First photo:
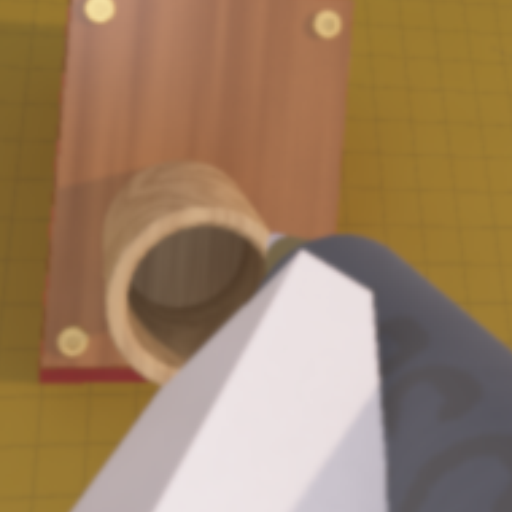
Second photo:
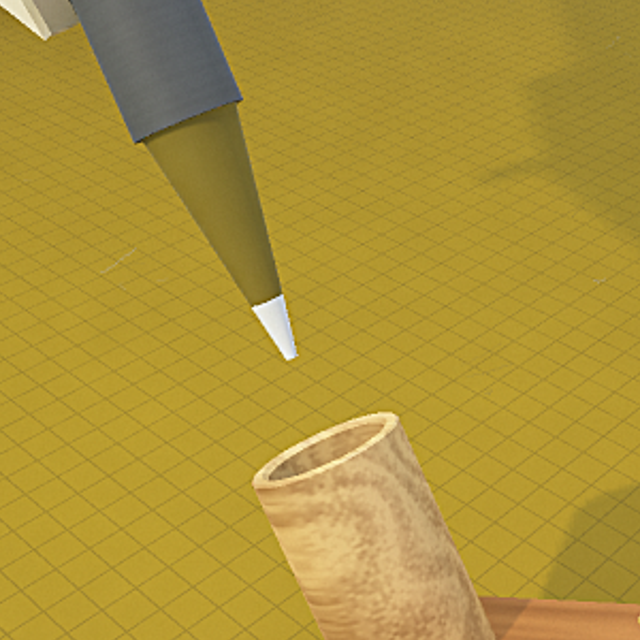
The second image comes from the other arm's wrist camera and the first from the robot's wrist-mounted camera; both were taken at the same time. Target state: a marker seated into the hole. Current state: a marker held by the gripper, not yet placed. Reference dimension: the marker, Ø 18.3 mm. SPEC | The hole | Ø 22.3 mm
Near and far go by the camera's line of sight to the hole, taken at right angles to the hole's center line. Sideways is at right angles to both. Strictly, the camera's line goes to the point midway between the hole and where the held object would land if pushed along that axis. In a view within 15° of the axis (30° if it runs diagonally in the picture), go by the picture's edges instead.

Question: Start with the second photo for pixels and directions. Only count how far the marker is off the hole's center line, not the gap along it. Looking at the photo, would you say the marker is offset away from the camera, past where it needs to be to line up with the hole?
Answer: No

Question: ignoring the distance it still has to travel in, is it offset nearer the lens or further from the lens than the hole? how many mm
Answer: nearer the lens, 15 mm

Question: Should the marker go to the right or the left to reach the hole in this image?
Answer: The left
